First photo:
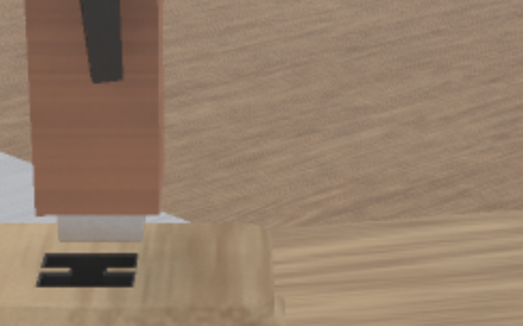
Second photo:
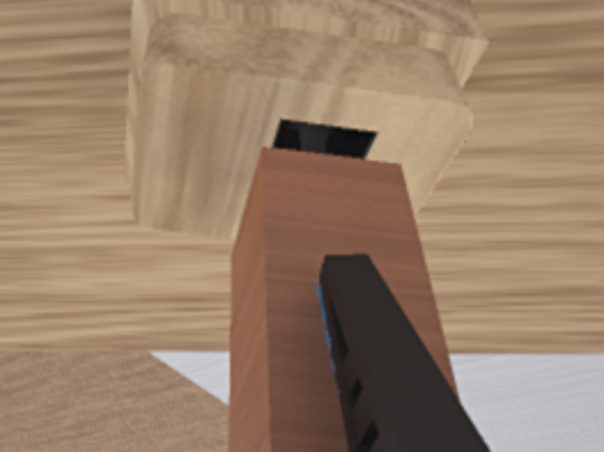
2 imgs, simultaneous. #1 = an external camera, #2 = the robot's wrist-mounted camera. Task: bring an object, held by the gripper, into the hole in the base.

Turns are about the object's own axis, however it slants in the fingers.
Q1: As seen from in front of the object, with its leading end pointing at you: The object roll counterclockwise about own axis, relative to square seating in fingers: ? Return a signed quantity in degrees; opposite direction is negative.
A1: +8
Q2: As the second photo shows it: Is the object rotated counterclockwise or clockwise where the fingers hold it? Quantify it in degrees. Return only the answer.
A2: 8 deg clockwise
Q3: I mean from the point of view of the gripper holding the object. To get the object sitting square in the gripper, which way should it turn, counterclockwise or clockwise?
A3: Counterclockwise
